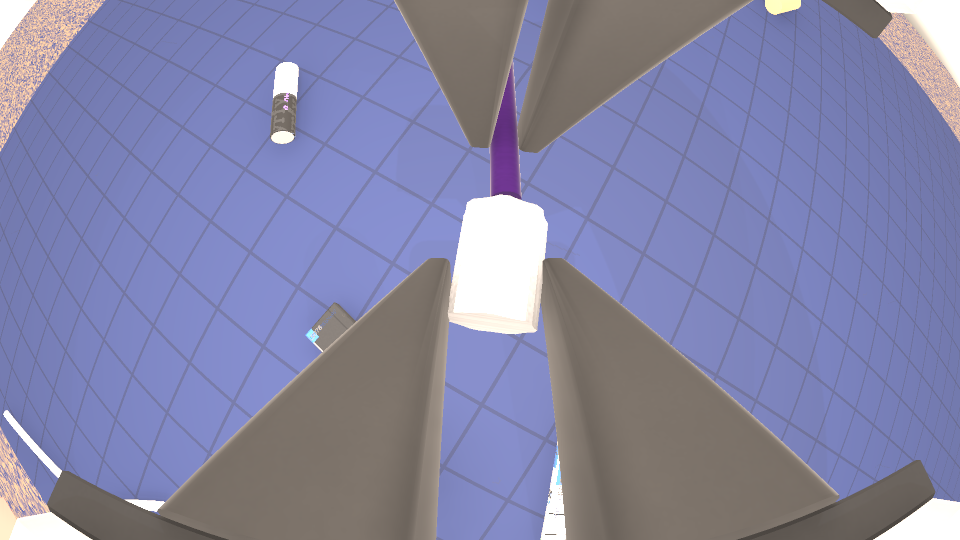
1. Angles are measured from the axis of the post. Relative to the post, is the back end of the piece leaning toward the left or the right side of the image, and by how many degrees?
Toward the left side, 8 degrees
